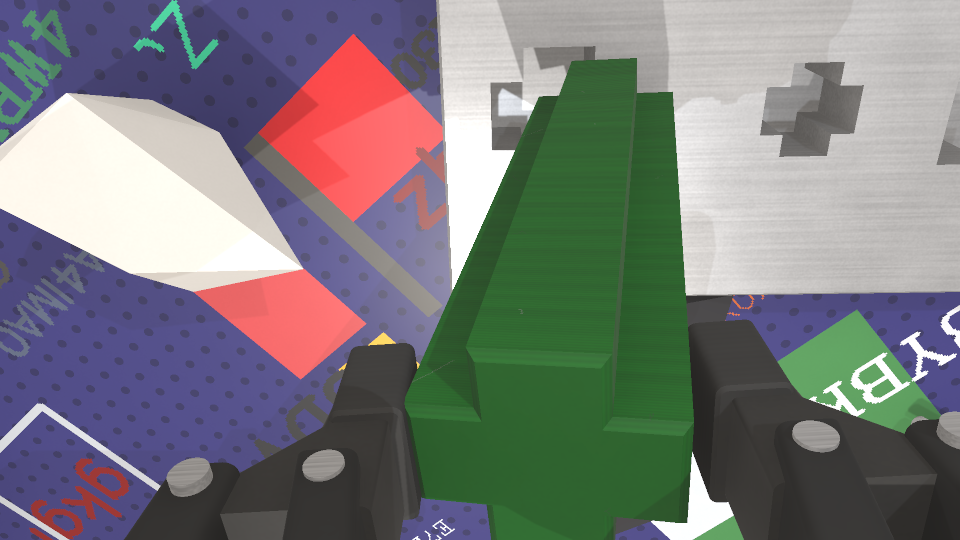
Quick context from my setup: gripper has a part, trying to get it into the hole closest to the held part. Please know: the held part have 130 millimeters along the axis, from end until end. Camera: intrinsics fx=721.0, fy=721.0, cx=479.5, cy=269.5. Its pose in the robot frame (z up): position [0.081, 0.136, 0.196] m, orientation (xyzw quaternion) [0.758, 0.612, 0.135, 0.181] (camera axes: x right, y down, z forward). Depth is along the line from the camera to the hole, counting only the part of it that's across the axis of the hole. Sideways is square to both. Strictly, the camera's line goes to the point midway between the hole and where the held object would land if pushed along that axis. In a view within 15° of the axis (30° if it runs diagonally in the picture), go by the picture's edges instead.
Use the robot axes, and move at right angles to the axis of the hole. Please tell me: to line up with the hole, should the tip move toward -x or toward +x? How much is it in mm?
3 mm -x
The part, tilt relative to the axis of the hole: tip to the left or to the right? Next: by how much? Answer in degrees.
11.9 degrees right
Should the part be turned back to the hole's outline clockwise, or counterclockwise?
clockwise
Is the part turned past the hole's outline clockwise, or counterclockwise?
counterclockwise
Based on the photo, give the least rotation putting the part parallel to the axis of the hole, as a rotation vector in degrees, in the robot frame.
[-12, -3, 0]
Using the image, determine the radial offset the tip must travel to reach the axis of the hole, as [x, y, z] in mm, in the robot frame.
[-2.6, -12.2, 0.0]
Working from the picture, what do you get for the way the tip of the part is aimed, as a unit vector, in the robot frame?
[-0.04, 0.20, -0.98]
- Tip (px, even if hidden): (605, 123)
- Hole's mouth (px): (557, 116)
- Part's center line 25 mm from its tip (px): (599, 156)
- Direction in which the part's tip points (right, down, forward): [0.20, -0.51, 0.84]
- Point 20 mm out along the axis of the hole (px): (564, 135)
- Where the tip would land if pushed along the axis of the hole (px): (601, 116)
